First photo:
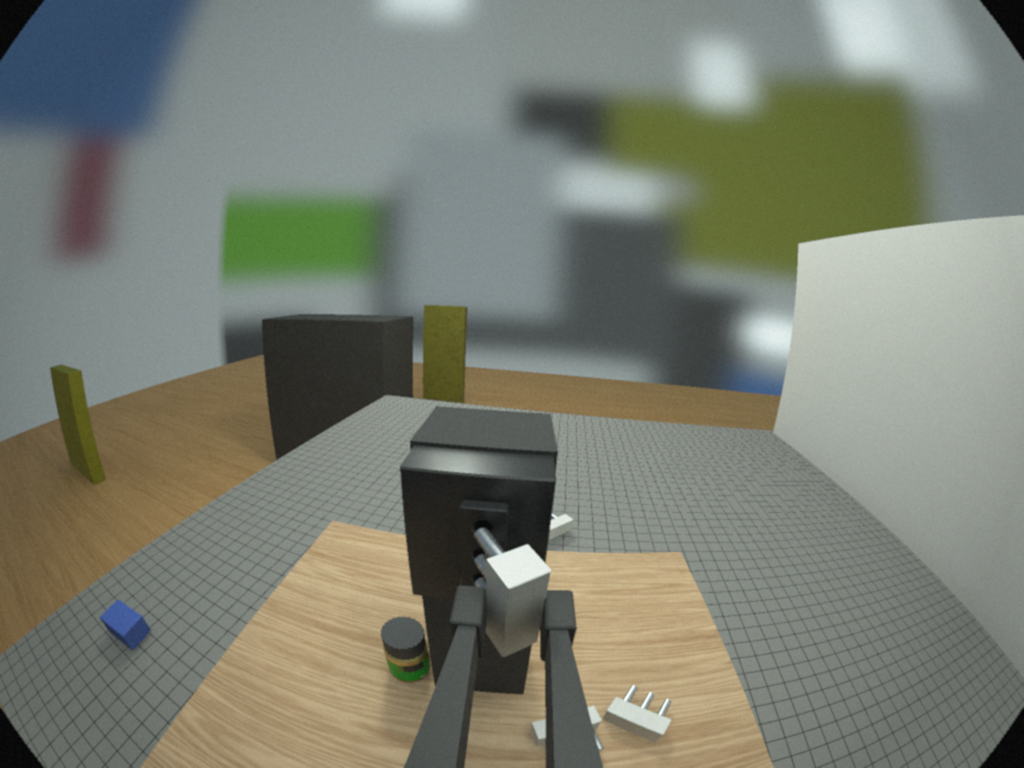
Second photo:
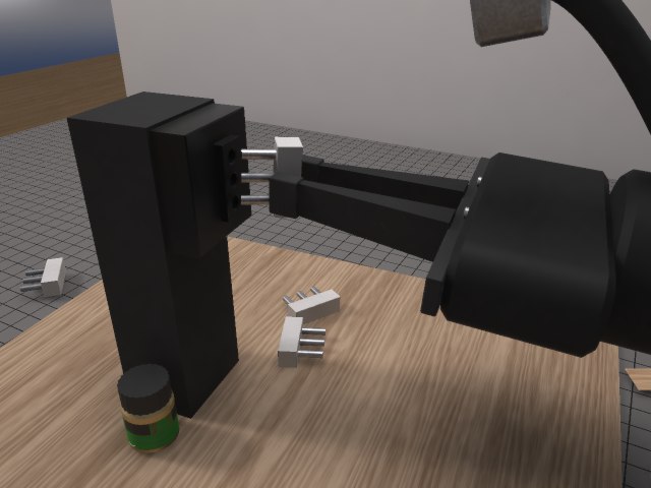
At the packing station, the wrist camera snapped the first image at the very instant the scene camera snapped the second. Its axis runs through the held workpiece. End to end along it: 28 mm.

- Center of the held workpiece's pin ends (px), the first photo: (480, 559)
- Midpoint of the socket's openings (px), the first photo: (482, 556)
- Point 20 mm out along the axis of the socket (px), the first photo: (475, 596)
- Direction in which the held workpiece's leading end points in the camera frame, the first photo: [-0.50, -0.31, 0.81]
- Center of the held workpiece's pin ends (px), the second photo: (241, 177)
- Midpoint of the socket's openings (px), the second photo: (234, 179)
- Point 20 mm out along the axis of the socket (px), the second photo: (271, 185)
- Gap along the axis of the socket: 4.0 mm
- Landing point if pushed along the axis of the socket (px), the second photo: (234, 176)
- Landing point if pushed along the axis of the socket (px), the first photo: (482, 552)
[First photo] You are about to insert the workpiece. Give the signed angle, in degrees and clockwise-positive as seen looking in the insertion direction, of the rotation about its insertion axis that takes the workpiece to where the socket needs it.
+1.6°
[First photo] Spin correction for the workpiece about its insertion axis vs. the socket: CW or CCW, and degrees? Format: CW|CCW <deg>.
CW 1.6
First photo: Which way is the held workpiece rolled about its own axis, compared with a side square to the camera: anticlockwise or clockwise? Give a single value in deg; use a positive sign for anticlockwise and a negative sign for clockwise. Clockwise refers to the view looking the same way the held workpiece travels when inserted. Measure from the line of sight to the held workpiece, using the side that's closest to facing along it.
-23.4
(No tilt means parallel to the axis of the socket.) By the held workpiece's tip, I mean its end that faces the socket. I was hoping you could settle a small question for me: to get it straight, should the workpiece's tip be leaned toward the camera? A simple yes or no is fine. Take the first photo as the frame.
No
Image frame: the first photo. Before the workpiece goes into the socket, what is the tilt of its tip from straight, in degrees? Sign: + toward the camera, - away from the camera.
+1.6°
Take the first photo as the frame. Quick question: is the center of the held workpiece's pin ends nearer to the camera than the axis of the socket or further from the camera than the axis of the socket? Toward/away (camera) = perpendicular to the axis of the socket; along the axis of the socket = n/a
Nearer
